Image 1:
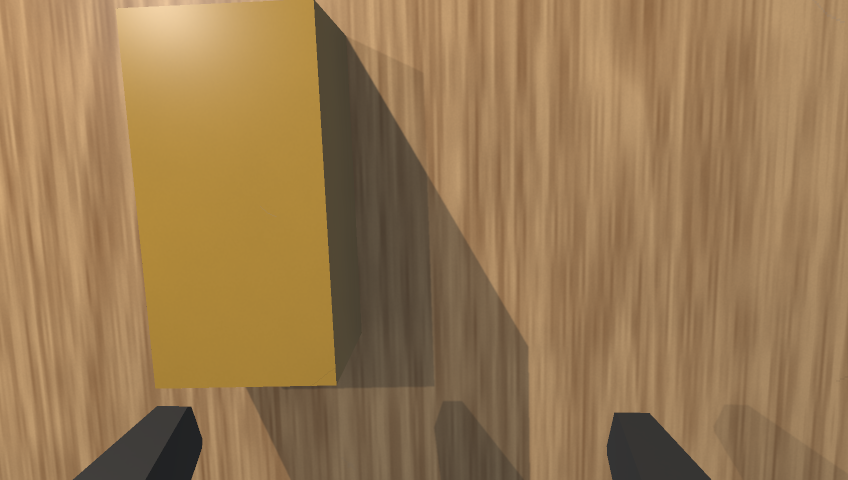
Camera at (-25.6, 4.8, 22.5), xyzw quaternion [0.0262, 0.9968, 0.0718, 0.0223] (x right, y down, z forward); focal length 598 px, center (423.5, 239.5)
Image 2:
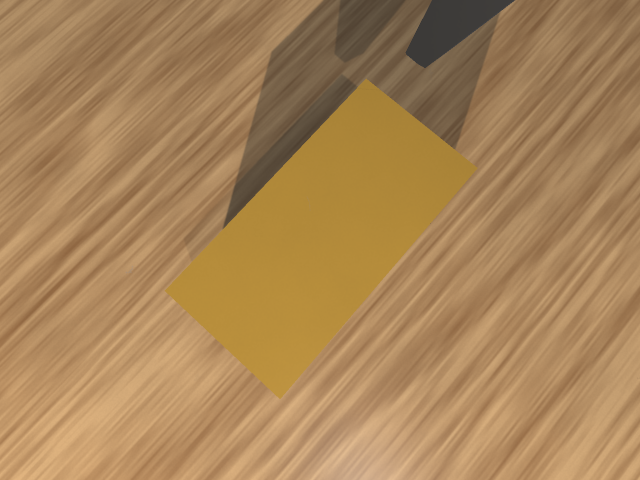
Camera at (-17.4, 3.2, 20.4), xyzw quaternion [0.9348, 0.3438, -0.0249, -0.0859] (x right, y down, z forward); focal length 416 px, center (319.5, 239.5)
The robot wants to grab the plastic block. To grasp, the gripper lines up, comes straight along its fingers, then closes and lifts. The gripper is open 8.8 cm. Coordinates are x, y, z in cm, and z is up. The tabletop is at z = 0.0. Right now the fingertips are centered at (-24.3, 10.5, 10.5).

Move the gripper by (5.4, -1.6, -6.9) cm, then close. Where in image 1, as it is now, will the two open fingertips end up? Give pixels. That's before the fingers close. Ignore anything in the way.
(117, 289) and (383, 290)

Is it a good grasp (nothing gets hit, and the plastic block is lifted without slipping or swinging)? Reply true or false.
true

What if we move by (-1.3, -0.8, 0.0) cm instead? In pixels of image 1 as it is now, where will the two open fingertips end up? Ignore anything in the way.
(254, 385) and (675, 390)

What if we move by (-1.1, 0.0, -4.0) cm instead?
(294, 358) and (612, 361)
